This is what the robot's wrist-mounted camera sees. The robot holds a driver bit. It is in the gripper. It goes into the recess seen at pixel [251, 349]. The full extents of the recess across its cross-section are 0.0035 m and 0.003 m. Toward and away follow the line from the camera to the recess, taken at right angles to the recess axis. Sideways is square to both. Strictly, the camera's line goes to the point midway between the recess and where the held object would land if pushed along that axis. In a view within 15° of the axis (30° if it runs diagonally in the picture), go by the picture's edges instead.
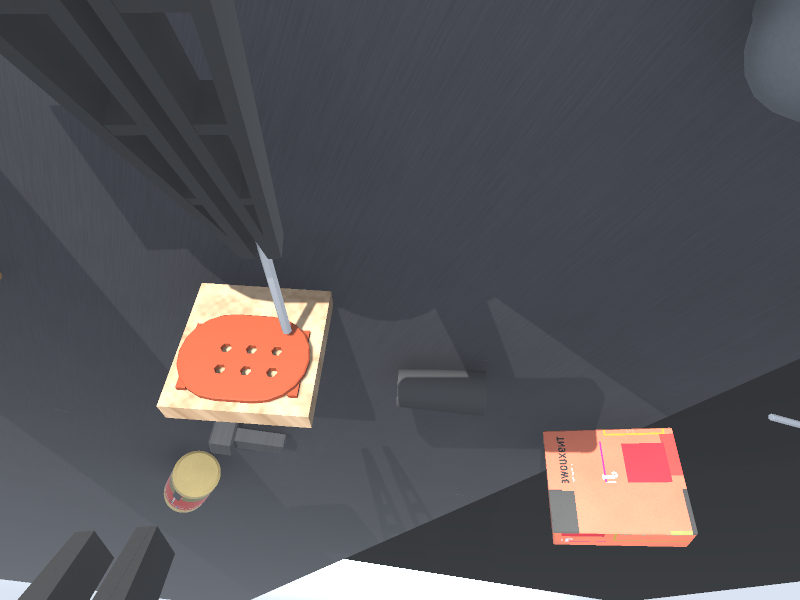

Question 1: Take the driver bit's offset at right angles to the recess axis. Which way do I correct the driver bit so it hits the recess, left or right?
left
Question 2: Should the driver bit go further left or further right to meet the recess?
left
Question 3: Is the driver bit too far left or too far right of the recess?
right
